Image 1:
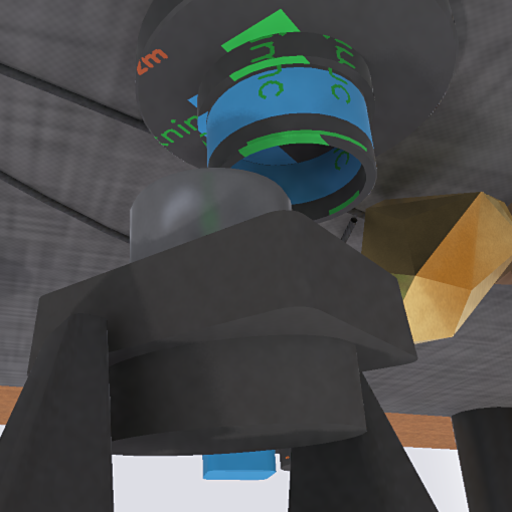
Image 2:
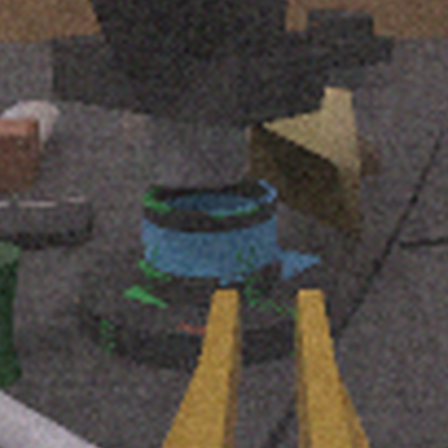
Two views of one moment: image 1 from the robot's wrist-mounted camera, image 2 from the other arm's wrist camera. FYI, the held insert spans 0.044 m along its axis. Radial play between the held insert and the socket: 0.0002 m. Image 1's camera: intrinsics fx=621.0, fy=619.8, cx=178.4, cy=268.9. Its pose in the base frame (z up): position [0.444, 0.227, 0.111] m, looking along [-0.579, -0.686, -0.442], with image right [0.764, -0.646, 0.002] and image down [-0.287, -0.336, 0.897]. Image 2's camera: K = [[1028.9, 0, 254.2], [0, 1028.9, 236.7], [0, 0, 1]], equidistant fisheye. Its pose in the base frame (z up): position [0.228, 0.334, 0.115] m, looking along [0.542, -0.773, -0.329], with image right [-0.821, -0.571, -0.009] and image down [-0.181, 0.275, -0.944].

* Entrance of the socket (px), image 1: (291, 188)
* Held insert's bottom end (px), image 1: (210, 208)
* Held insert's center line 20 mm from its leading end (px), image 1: (214, 305)
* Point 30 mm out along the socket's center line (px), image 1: (303, 316)
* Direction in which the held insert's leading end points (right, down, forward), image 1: [-0.02, -0.92, 0.38]
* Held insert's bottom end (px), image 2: (184, 172)
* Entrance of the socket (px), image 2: (208, 192)
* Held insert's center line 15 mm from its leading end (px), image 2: (186, 112)
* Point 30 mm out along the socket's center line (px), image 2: (206, 81)
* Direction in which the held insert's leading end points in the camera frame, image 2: [-0.05, 0.95, 0.30]
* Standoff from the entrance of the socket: 11 mm
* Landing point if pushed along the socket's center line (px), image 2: (185, 215)
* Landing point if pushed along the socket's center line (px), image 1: (208, 160)
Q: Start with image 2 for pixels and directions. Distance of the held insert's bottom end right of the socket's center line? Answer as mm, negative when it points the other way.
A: -6
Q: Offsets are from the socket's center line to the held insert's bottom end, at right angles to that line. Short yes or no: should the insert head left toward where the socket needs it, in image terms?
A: No
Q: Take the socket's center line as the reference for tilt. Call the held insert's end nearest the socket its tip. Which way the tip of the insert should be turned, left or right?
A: It should be turned to the right.
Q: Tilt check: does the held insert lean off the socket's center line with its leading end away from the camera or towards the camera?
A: Towards
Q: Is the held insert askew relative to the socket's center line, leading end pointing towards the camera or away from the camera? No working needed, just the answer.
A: Towards
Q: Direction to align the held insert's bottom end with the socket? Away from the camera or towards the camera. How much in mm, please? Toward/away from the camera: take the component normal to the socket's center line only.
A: Away, 20 mm
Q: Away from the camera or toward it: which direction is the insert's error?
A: Toward the camera.
